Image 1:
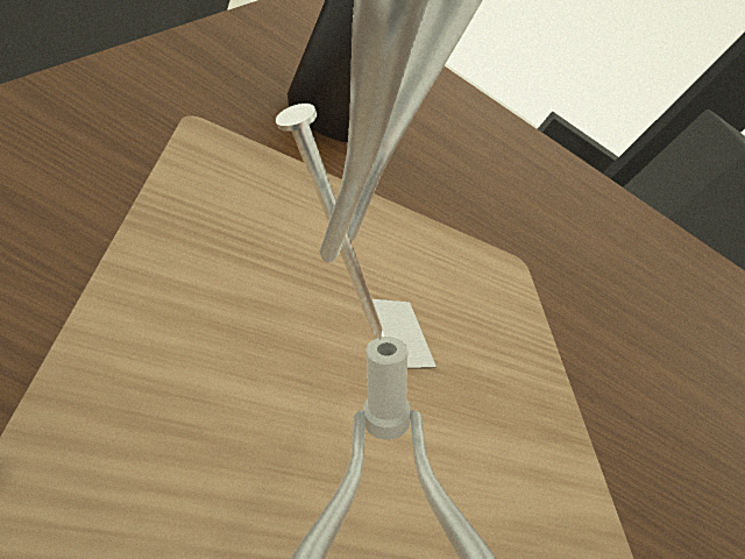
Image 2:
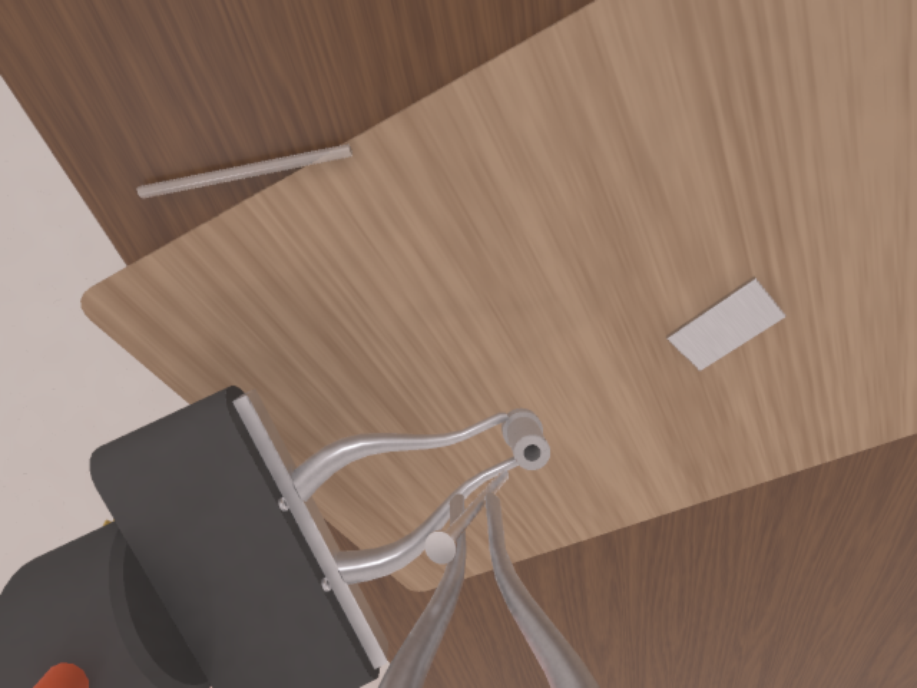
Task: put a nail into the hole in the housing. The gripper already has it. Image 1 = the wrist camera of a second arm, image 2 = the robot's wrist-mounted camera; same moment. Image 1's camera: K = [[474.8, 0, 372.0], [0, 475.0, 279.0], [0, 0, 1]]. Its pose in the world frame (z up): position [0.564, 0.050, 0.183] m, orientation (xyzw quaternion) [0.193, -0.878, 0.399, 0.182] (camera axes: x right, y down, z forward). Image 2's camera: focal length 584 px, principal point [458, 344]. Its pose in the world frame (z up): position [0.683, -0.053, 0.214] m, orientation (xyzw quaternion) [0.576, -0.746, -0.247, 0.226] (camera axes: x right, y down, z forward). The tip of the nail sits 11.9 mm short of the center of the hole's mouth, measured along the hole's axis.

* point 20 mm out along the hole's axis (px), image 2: [541, 473]
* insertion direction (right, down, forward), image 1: [0.02, 0.84, 0.54]
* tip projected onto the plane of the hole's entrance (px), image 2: [503, 459]
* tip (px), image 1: [380, 339]
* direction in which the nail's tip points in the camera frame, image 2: [0.29, -0.03, 0.96]
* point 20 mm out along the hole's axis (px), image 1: [386, 293]
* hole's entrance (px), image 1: [386, 349]
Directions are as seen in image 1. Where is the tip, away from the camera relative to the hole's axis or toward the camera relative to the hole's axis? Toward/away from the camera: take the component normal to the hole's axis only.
toward
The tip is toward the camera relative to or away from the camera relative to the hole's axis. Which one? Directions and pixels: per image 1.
toward
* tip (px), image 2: [507, 471]
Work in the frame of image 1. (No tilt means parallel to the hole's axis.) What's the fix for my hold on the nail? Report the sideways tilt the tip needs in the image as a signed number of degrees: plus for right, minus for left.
-12°
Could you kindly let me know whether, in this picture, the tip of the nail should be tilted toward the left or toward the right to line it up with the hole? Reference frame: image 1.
The tip should be tilted toward the left.
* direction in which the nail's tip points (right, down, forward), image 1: [0.23, 0.66, 0.71]
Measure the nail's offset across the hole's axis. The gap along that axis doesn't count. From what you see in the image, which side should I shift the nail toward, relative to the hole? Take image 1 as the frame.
The right
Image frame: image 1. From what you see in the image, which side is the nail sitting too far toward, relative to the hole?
The left
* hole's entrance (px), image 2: [532, 452]
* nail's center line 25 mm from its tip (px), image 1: [356, 276]
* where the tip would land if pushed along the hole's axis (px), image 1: [380, 372]
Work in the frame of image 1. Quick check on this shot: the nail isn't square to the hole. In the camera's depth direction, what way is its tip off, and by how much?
Away from the camera, 14°
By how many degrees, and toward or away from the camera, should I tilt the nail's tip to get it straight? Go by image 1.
14 degrees, toward the camera.
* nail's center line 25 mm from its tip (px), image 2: [487, 493]
